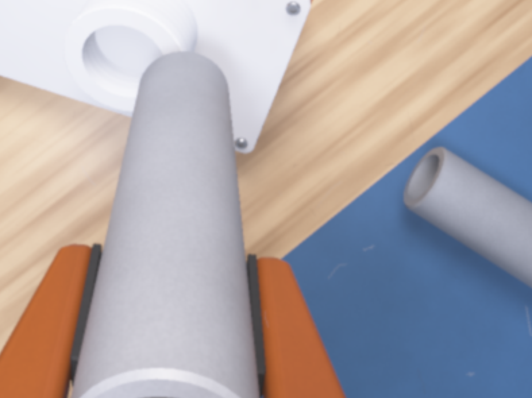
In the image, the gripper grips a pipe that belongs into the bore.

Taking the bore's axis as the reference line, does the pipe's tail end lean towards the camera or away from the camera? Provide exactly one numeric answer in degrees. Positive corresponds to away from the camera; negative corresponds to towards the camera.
-15

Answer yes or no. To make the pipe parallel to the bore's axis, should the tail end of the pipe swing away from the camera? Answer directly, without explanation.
Yes
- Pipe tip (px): (183,93)
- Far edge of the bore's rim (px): (112,92)
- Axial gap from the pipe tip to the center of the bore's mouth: 12 mm
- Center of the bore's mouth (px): (123,61)
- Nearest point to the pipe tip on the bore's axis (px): (112,83)
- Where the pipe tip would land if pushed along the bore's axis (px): (190,71)

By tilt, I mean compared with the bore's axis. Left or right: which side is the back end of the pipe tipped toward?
Right

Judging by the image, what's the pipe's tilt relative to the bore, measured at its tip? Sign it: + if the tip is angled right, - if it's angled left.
-5°
